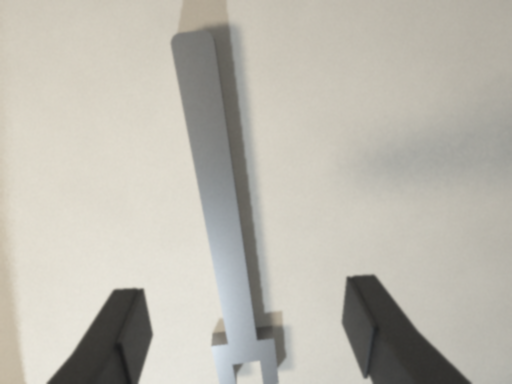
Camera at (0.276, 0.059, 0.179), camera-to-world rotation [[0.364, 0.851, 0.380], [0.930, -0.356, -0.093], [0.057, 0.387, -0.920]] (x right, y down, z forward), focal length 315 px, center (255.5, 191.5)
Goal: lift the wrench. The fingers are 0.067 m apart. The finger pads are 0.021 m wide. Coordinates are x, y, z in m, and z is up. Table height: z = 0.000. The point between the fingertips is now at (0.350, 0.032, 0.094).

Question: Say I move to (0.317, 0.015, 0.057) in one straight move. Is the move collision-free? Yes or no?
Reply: Yes

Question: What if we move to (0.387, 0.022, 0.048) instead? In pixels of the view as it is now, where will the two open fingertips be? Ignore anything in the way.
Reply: (188, 304) and (315, 296)

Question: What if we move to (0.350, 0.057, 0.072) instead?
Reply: (219, 250) and (385, 242)
